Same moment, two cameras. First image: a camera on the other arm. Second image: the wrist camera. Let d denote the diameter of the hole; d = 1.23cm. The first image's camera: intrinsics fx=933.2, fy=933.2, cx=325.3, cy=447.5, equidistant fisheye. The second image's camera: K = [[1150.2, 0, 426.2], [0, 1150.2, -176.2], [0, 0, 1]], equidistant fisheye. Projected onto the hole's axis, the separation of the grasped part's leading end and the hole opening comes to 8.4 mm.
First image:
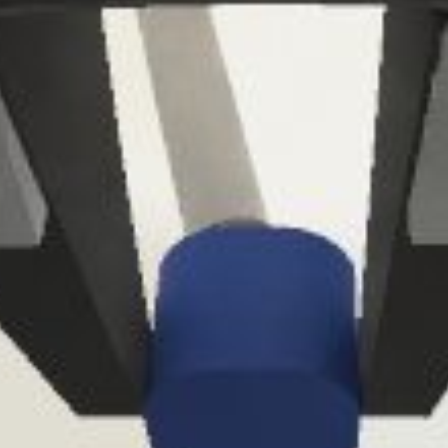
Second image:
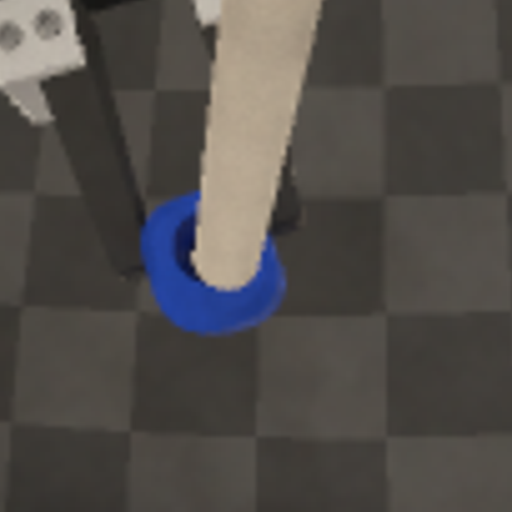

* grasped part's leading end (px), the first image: (230, 241)
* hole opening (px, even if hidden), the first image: (249, 272)
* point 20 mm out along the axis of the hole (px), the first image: (256, 152)
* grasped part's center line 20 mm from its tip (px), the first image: (198, 114)
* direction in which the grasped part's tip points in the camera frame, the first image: [0.25, 0.93, -0.28]
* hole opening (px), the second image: (208, 246)
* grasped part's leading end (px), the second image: (226, 259)
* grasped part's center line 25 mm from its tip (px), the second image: (237, 195)
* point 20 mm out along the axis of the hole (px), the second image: (191, 233)
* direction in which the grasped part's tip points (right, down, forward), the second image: [-0.21, 0.68, 0.71]
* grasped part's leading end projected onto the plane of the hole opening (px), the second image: (232, 264)
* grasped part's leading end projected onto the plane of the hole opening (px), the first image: (226, 295)

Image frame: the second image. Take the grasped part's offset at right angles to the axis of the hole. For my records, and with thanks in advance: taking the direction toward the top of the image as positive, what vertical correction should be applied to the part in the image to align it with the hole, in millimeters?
+3 mm

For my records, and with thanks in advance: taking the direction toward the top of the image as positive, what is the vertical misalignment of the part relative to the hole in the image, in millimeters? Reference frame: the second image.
-3 mm

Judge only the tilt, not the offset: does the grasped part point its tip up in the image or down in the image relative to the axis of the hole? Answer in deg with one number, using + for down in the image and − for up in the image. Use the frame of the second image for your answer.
17

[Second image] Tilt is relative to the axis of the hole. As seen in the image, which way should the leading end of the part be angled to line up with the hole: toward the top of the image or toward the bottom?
top

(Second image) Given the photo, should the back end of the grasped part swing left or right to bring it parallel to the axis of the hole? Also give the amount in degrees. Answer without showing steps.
left, 9 degrees

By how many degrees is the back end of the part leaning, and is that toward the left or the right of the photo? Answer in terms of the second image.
9°, toward the right.

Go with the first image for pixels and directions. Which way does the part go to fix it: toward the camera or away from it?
Toward the camera, 4 mm.

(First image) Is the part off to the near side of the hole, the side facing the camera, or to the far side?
far

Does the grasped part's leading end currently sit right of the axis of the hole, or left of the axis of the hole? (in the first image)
left

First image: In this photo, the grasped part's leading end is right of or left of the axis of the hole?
left
